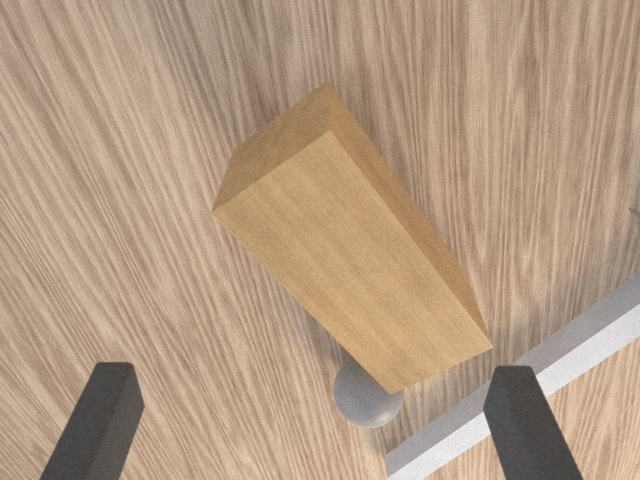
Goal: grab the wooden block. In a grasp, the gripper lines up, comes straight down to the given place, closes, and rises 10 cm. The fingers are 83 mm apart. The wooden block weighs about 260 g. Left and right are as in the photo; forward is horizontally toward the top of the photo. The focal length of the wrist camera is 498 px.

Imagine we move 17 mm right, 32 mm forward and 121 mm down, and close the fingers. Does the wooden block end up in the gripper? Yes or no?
No

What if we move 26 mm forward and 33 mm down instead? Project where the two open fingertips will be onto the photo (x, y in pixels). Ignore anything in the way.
[157, 218] and [471, 221]

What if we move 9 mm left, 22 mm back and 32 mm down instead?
[157, 352] and [419, 354]

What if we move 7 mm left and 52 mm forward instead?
[46, 194] and [505, 199]

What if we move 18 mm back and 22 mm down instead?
[174, 366] and [456, 368]
